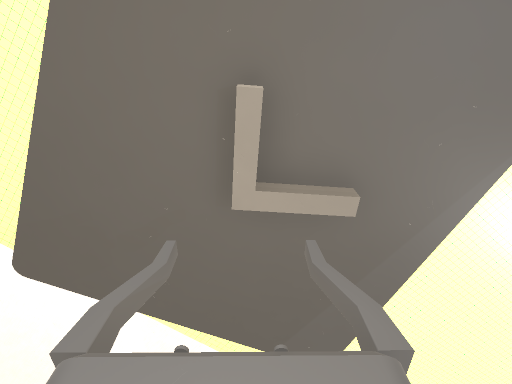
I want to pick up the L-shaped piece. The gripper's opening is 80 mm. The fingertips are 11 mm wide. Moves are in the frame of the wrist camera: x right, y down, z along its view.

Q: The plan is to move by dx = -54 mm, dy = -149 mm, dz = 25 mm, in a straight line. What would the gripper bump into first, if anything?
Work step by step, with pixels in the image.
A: Path of the gripper's tip: (241, 247) to (167, 31)
Height above the table: 123 mm to 37 mm
Nothing is in the way.
Answer: Nothing

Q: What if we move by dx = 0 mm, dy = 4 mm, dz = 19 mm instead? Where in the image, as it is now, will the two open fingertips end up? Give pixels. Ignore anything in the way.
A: (184, 247) and (300, 247)

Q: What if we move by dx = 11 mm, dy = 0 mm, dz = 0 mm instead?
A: (195, 247) and (322, 247)

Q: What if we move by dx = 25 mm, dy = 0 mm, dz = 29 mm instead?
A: (222, 239) and (332, 239)

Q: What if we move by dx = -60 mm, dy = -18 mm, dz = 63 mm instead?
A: (126, 211) and (221, 211)
